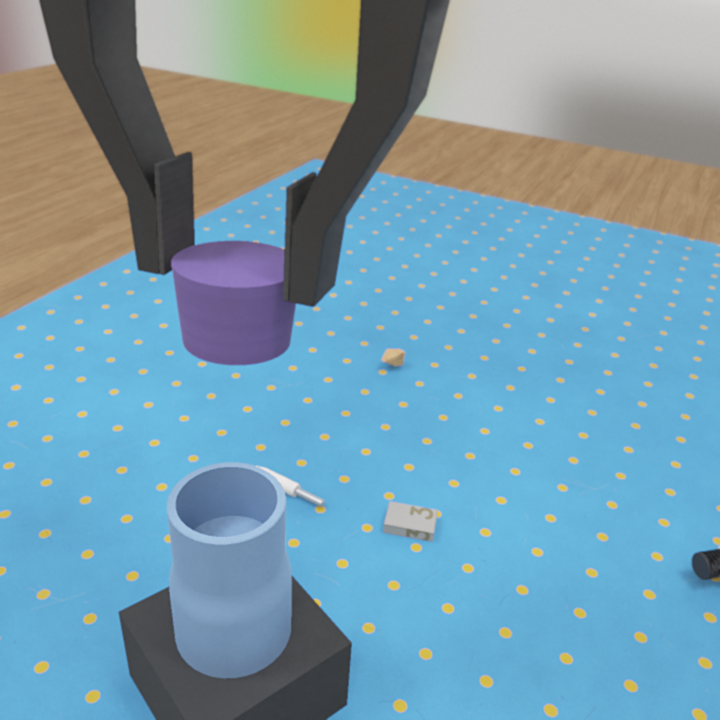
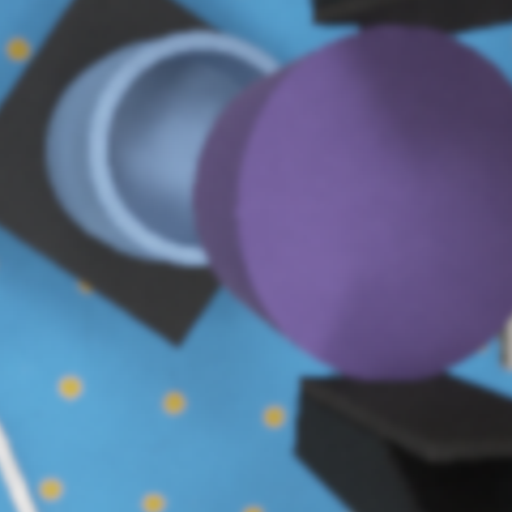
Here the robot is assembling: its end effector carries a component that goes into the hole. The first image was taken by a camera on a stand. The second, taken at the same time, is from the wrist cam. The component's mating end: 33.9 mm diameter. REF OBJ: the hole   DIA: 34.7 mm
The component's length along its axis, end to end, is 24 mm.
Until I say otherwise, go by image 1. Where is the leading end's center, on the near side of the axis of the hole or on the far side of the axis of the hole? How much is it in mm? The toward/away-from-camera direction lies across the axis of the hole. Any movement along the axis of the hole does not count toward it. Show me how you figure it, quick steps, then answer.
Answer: Leading end at (237, 339), hole at (227, 499)
Gap along the axis ≈ 65.4 mm
Pushed straight in, it lands at (243, 503)
Its miss has a component of 5.1 px to the near side
Scale that way ≈ 2.02 px/mm
Offset = 5.1 / 2.02 = 2.5 mm
Final answer: 2.5 mm to the near side
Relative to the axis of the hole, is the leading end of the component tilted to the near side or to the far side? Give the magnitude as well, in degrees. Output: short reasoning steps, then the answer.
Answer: Leading end at (237, 339)
20 mm back along its center line: (237, 276)
If it were straight, that would be at (234, 278)
The difference has a component of 2.0 px to the far side
At about 1.57 px/mm, that's 2.0 / 1.57 = 1.3 mm
Its tail end leans asin(1.3 / 20) = 4° that way, so its leading end points to the near side
Final answer: 4° to the near side
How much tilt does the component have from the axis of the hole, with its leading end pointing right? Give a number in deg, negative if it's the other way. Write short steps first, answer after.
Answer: Leading end at (237, 339)
20 mm back along its center line: (237, 276)
If it were straight, that would be at (234, 278)
The difference has a component of 2.5 px right
At about 3.59 px/mm, that's 2.5 / 3.59 = 0.7 mm
Its tail end leans asin(0.7 / 20) = 2° that way, so its leading end points left
Final answer: -2
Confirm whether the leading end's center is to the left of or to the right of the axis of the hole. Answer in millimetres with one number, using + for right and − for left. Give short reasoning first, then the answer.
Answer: Leading end at (237, 339), hole at (227, 499)
Gap along the axis ≈ 65.4 mm
Pushed straight in, it lands at (243, 503)
Its miss has a component of 16.3 px right
Scale that way ≈ 2.96 px/mm
Offset = 16.3 / 2.96 = 5.5 mm
Final answer: +5.5
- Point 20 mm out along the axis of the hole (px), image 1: (224, 454)
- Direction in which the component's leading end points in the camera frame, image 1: [-0.08, 0.88, 0.47]
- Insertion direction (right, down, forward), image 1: [-0.06, 0.84, 0.53]
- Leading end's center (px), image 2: (317, 196)
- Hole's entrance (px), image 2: (204, 148)
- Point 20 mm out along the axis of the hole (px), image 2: (230, 147)
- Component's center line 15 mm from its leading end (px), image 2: (367, 200)
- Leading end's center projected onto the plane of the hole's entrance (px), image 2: (205, 183)
